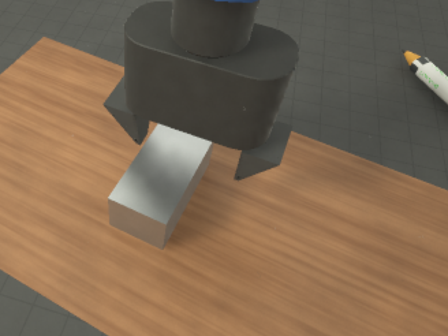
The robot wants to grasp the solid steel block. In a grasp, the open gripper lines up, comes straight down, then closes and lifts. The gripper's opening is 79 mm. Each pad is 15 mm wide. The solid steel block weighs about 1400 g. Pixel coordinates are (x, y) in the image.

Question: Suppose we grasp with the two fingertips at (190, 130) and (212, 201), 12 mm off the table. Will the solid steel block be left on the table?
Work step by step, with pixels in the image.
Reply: Way in: clear.
The fingers overlap it by 28 mm from their tips.
They meet a corner or a slope.
That's too steep for friction to hold.
Answer: Yes
